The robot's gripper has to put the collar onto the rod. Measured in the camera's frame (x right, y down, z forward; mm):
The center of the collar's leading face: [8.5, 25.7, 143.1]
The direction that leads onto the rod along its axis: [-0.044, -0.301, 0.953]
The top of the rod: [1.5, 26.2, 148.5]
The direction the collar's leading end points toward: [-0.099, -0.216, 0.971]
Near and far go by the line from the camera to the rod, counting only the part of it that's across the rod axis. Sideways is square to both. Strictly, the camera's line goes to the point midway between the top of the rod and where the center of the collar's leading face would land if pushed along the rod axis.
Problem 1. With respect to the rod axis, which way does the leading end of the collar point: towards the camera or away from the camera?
Away
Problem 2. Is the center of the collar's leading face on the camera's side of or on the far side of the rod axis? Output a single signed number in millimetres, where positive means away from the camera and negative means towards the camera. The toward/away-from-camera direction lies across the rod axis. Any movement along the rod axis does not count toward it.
-1.1
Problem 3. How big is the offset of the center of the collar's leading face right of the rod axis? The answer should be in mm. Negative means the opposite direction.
7.1
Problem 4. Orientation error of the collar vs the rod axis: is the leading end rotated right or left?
Left
